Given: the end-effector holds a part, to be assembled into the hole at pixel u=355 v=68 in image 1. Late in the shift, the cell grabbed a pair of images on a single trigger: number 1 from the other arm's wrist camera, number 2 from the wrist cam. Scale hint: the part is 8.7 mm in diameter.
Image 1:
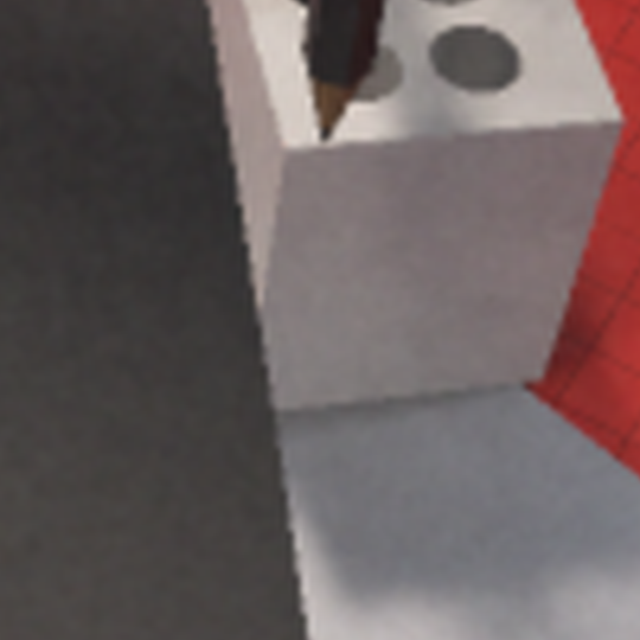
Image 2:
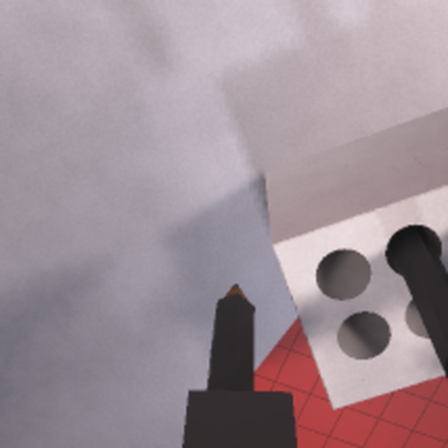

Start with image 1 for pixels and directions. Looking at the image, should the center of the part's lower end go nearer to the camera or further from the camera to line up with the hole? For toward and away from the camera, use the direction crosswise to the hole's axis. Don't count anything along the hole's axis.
further

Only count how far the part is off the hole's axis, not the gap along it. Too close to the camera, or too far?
Too close.

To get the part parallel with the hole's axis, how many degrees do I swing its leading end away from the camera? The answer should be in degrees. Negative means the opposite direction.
-1.3

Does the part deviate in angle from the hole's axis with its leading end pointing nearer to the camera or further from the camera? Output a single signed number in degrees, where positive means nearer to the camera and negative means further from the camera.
-1.3

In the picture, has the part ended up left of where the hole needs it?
Yes

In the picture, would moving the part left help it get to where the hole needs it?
No
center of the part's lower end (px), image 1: (324, 141)
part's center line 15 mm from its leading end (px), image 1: (338, 54)
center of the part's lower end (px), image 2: (236, 285)
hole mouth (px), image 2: (343, 274)
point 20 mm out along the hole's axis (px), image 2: (353, 312)
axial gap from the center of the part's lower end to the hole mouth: 11 mm
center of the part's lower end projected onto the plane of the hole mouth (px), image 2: (236, 265)
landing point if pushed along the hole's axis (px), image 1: (314, 202)

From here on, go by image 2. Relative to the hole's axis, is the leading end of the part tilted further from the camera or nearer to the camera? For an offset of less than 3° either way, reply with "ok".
ok
